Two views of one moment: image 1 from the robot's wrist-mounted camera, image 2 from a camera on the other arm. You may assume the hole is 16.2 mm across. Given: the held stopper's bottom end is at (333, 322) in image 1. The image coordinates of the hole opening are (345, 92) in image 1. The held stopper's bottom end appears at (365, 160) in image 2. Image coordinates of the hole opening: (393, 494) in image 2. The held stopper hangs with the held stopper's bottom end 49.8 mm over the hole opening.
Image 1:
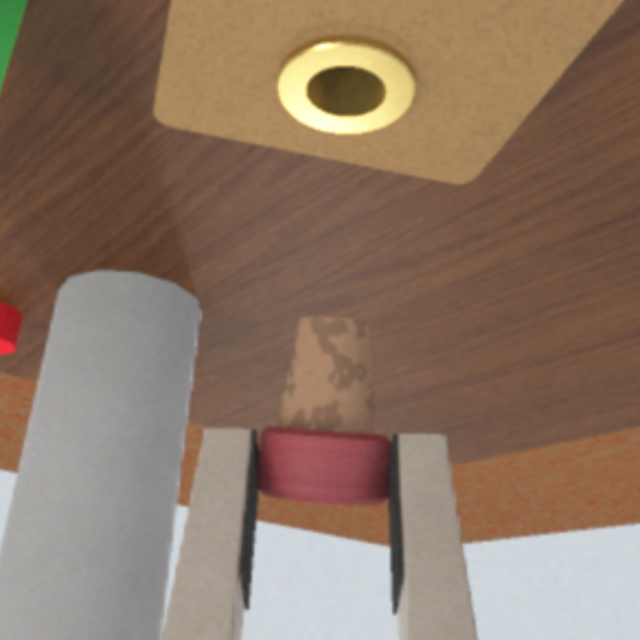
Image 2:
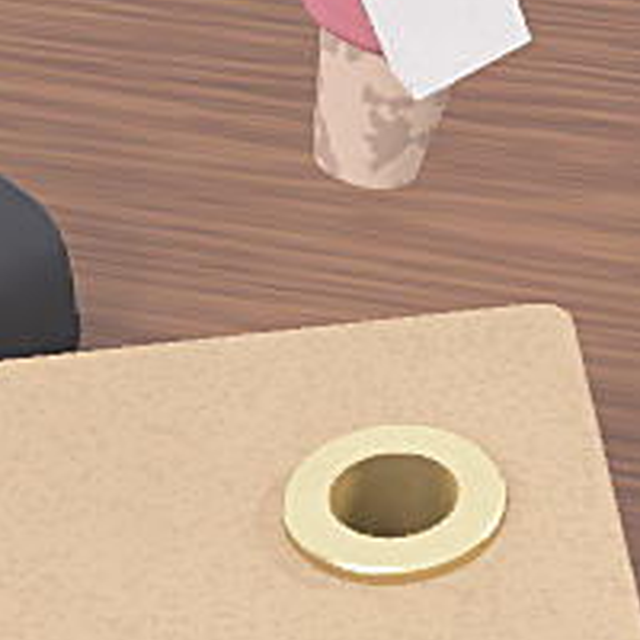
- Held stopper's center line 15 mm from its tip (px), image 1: (327, 411)
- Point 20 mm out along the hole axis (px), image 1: (342, 176)
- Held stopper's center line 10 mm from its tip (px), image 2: (383, 82)
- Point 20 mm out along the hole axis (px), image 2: (382, 367)
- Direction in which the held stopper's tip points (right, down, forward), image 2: [-0.21, 0.80, 0.55]
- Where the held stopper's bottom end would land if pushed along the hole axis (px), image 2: (394, 496)
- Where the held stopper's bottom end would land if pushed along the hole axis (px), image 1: (344, 92)
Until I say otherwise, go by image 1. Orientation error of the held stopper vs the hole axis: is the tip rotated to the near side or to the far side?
Near side
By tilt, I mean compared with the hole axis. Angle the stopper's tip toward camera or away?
away
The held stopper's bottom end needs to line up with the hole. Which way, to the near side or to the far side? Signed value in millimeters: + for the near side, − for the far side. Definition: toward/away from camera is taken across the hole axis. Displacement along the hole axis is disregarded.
0.0
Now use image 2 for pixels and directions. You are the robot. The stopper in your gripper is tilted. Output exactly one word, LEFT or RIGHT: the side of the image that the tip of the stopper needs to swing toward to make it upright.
RIGHT
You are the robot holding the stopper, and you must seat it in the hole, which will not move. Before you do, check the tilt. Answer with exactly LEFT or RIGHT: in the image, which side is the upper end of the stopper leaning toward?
RIGHT
